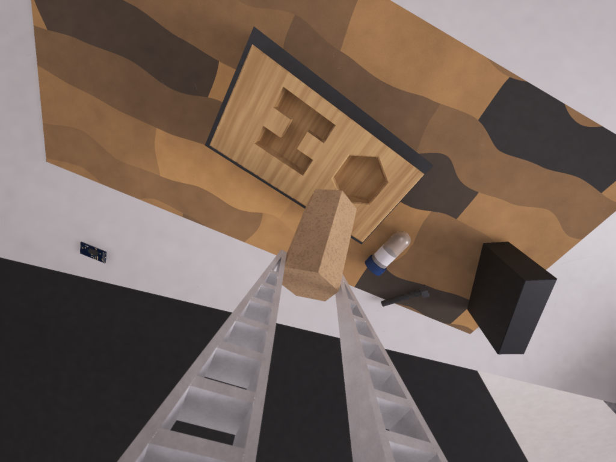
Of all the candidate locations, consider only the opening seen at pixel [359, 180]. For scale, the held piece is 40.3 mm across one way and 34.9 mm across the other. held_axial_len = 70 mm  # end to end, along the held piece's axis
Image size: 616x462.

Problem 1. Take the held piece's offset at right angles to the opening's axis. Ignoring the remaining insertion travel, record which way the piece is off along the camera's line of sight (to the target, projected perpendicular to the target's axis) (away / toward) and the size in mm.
Away, 10.2 mm
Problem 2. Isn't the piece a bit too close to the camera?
No
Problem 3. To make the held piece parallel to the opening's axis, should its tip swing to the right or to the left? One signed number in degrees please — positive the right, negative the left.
-17
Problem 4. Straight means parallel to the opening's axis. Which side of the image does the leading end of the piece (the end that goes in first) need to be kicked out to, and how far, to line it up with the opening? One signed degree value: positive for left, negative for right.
17°
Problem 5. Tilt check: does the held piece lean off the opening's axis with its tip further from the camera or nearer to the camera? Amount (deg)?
nearer, 19°
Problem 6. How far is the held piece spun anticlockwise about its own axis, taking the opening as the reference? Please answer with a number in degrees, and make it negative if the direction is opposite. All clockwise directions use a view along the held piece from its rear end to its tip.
9
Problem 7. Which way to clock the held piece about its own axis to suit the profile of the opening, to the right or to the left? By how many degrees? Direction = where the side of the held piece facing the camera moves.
right, 9°
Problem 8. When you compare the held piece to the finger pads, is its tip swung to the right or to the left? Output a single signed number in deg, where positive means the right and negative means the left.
4
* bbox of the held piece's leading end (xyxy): [307, 189, 355, 223]
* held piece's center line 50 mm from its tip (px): (314, 259)
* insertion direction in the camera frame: [0.07, -0.46, 0.88]
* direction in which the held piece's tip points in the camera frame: [0.27, -0.74, 0.61]
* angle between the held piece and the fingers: 31°
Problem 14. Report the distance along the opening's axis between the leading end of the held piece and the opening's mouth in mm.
Unclear at this size: probably 9 to 30 mm. A closer look would help.
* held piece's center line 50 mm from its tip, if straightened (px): (331, 238)
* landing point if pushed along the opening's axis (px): (330, 199)
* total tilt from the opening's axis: 25°
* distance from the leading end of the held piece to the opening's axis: 28.2 mm
